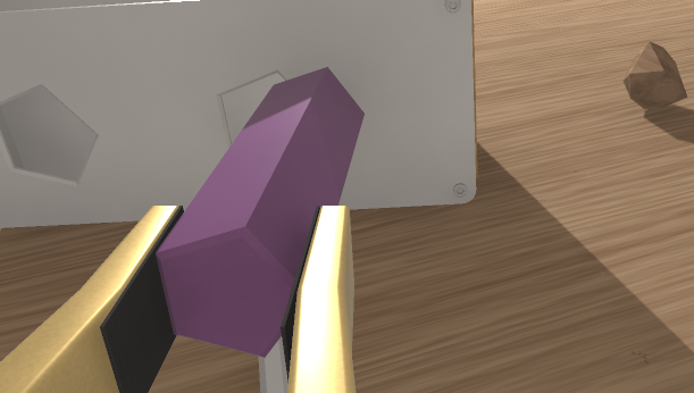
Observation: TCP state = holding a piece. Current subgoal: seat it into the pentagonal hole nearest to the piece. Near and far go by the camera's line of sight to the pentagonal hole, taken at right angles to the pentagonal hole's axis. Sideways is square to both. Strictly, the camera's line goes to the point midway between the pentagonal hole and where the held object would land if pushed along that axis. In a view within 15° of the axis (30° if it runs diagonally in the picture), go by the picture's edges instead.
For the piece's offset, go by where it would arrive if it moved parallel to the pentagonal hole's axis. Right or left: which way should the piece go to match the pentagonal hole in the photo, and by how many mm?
Left, 11.4 mm

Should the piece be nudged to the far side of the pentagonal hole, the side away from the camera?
Yes

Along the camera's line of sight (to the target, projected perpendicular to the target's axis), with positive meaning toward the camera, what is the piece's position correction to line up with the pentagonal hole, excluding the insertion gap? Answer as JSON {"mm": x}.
{"mm": -15.6}

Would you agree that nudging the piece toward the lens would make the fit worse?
Yes

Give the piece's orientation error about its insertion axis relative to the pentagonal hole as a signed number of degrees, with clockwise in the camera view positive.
3°

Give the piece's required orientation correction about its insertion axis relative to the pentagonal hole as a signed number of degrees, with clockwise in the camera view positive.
-3°
